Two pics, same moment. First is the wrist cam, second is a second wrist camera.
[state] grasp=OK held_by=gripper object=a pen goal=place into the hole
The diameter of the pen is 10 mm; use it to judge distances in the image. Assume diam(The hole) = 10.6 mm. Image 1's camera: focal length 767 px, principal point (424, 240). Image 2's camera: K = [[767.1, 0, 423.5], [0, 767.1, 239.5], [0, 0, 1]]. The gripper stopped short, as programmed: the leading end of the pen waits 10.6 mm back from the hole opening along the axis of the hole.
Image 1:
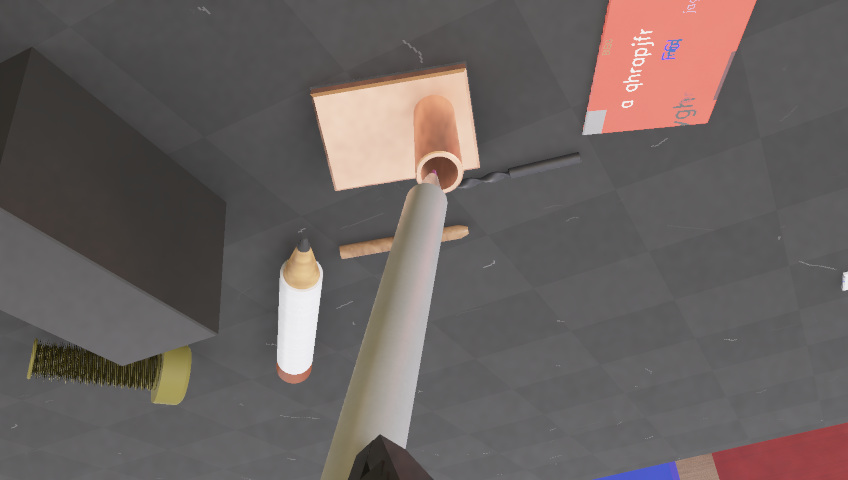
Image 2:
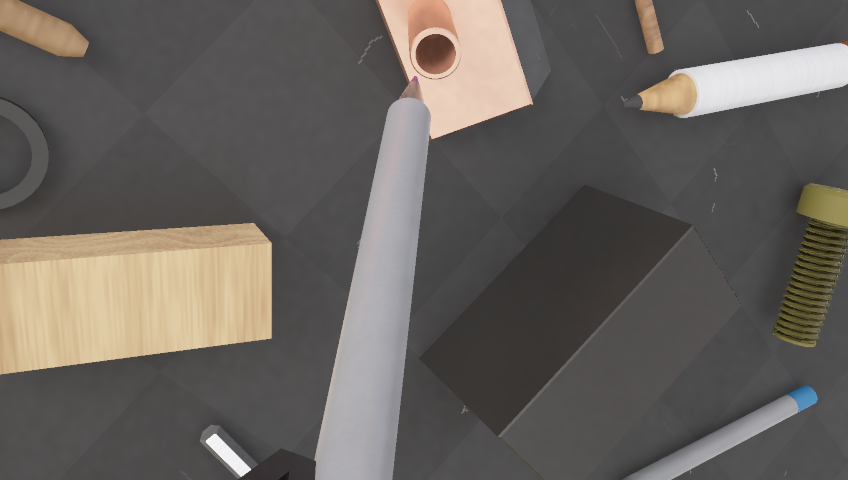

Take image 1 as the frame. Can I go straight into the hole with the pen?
No. Swing the pen's rear end 6 deg right and 7 deg farther from the camera, pivoting on its leading end. Shift the pen 1.4 mm right and 6.1 mm farther from the camera. Then push it straight in.
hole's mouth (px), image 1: (439, 173)
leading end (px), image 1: (433, 171)
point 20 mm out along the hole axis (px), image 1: (442, 208)
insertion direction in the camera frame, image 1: [-0.02, -0.52, 0.85]
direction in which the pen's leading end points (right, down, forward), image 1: [0.09, -0.42, 0.90]
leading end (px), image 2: (415, 77)
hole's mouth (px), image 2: (435, 54)
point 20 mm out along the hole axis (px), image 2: (439, 76)
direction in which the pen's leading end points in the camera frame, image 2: [0.06, -0.59, 0.81]
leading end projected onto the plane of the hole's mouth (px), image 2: (414, 66)
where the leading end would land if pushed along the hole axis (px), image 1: (432, 154)
